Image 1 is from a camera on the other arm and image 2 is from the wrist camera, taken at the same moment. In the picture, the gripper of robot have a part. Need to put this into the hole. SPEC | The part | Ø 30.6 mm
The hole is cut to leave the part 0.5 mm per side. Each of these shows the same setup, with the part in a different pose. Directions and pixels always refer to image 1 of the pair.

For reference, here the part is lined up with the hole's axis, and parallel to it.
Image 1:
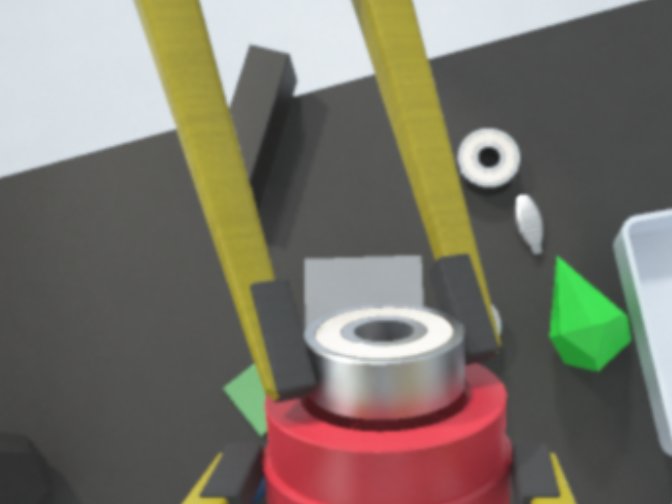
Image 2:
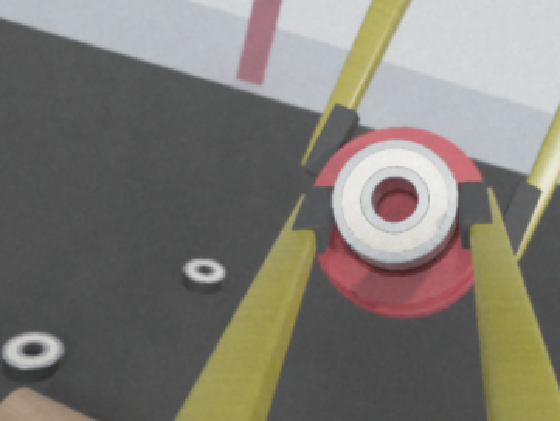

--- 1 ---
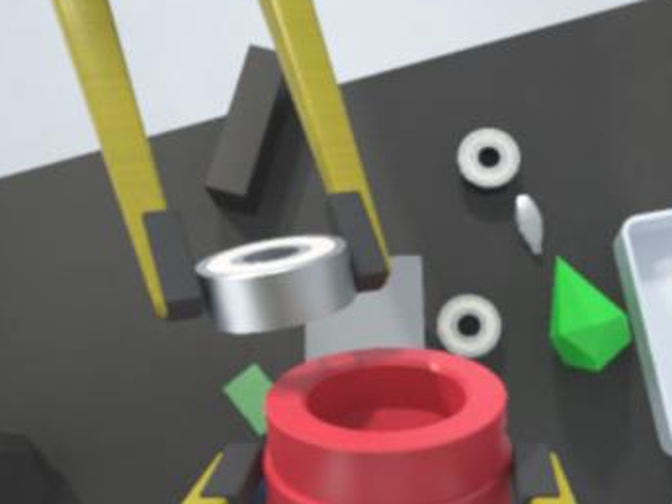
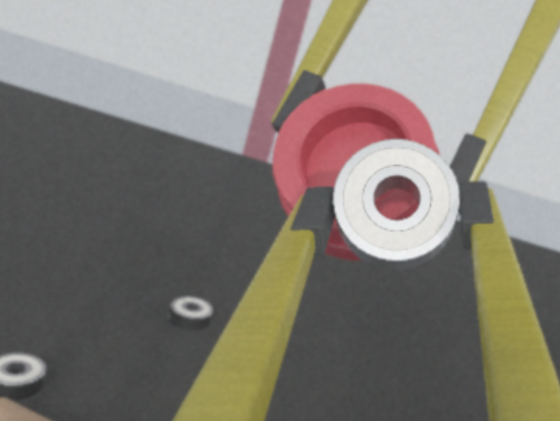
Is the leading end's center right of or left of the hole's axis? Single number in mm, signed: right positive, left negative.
-19.5
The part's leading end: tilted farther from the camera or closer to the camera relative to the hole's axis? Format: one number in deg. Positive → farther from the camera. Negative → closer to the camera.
-4
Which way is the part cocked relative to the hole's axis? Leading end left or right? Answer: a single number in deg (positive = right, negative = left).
7
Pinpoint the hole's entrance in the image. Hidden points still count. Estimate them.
(386, 392)

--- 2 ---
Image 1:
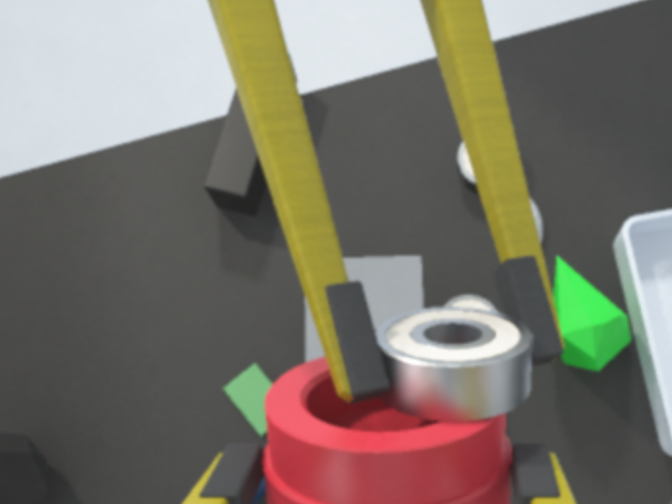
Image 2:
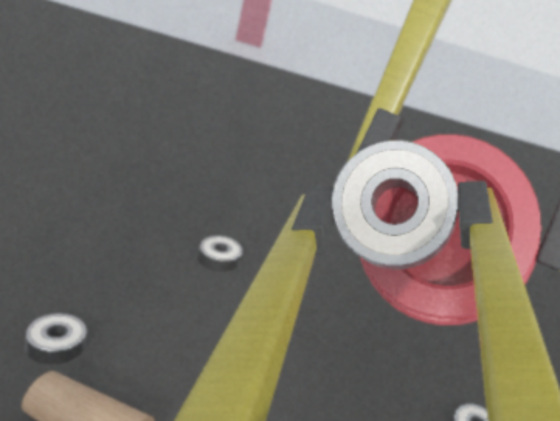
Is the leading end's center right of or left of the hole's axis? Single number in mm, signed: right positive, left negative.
13.1
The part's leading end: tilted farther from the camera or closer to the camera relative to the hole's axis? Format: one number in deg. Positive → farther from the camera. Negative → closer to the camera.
0
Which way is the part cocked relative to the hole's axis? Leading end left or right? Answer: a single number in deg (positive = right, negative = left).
0
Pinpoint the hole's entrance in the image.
(386, 392)

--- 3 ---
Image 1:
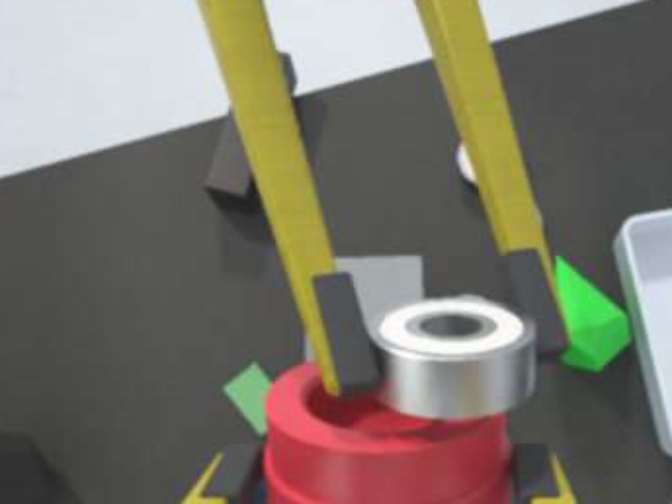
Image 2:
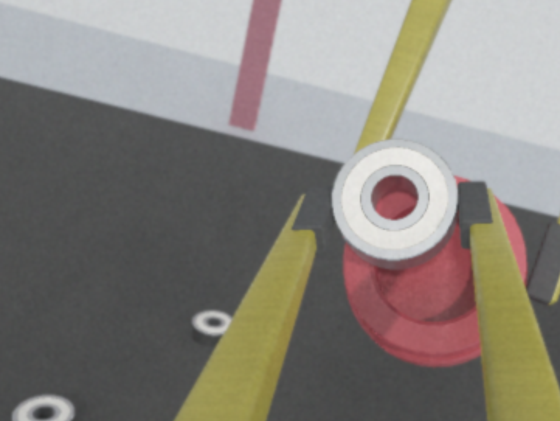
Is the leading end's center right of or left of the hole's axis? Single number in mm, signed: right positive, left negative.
12.4
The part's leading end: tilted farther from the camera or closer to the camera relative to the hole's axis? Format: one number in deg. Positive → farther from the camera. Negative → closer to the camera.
0
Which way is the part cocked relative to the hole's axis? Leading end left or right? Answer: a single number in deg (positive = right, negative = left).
0
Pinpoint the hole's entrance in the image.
(386, 392)

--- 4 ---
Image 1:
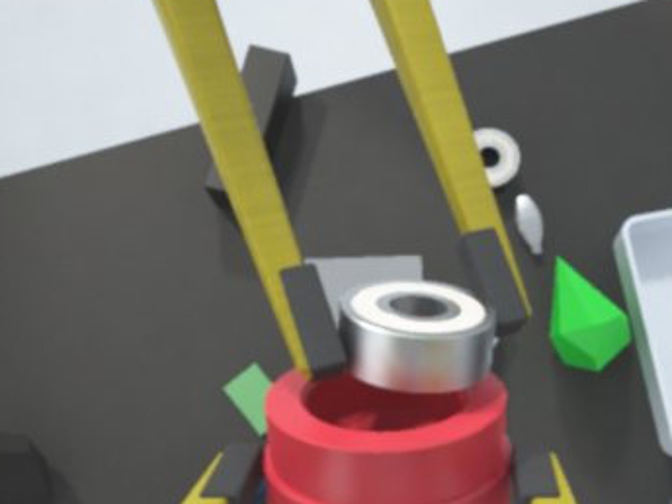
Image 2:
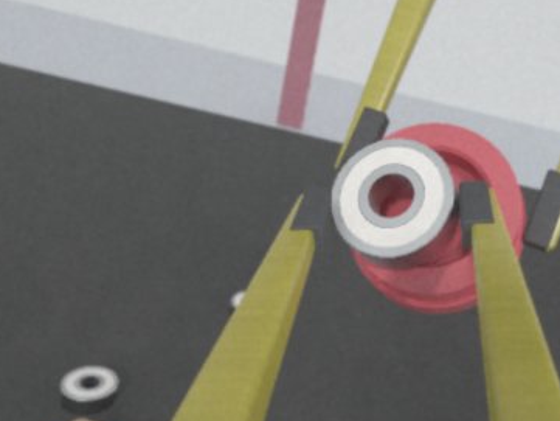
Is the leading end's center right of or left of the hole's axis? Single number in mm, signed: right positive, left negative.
5.7
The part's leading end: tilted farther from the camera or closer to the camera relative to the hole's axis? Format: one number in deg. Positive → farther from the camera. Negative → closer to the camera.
2
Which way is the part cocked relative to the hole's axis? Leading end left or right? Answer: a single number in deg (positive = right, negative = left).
-6
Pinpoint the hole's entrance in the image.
(386, 392)

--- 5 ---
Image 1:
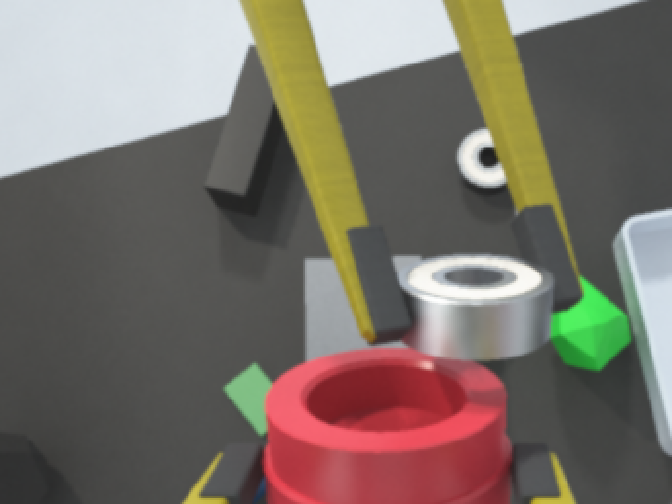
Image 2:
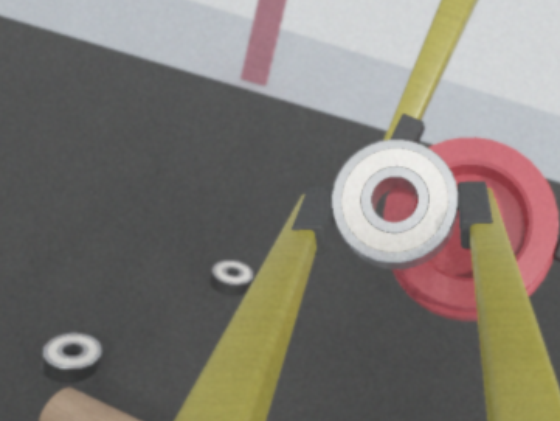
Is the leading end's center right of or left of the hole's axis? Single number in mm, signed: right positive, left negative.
17.3
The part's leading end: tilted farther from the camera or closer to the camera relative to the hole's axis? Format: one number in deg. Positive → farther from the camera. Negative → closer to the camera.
0
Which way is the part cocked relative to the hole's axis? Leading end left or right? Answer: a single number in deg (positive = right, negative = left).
0
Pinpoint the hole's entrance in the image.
(386, 392)
